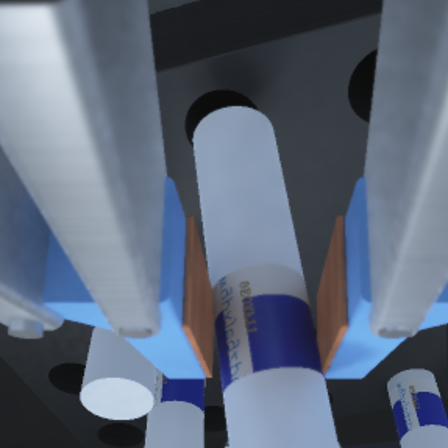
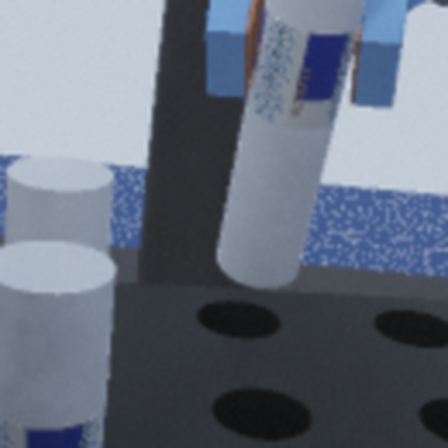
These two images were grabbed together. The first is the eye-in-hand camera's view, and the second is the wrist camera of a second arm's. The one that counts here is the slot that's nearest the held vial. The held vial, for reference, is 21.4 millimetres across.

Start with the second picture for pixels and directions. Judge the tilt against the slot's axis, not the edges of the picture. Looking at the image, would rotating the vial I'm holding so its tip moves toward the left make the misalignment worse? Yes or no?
Yes
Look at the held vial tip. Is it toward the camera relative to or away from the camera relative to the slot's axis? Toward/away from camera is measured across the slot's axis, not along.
Away
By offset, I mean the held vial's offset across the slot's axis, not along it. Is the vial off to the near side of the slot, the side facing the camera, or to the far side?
far
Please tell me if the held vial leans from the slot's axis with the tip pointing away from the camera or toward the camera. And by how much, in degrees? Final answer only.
Away, 15°
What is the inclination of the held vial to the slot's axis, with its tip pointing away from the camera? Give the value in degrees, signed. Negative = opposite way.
15
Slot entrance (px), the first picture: (224, 127)
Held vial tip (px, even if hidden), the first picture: (233, 136)
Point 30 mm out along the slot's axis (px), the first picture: (224, 188)
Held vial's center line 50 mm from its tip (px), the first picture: (259, 298)
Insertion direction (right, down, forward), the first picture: [-0.05, -0.75, 0.66]
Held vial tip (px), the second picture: (257, 264)
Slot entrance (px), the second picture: (239, 319)
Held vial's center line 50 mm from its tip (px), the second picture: (294, 97)
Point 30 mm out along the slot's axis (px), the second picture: (251, 210)
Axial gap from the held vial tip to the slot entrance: 13.9 mm
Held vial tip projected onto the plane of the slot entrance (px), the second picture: (251, 312)
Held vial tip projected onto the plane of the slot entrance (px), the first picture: (232, 111)
